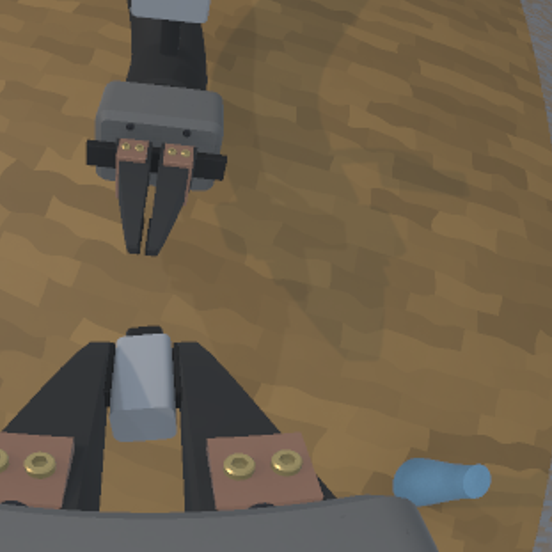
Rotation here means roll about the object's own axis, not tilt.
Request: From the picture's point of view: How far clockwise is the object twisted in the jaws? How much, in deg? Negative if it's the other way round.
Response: -7
